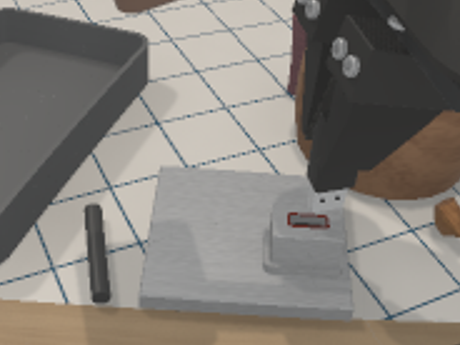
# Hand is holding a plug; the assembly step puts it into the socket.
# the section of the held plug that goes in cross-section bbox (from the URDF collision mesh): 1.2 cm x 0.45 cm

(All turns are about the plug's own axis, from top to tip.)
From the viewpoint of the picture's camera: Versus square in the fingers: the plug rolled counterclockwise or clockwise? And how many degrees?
0°
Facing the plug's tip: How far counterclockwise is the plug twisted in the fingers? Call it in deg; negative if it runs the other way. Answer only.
0
